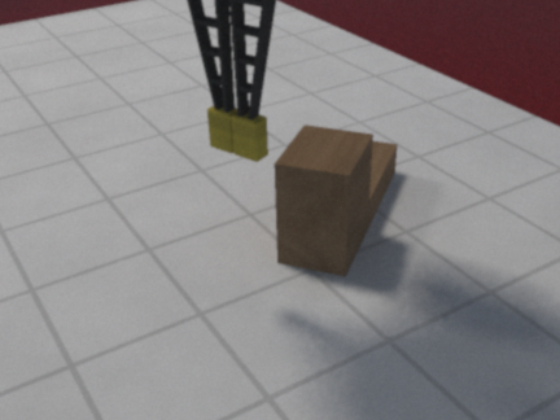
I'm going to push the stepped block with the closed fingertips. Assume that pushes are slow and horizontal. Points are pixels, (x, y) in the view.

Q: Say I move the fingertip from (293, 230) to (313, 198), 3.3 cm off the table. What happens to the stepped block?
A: It slides along with almost no turn.

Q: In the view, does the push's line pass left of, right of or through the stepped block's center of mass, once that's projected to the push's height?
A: Through it

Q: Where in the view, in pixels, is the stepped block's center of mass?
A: (335, 192)

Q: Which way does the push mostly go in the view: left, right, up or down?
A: up
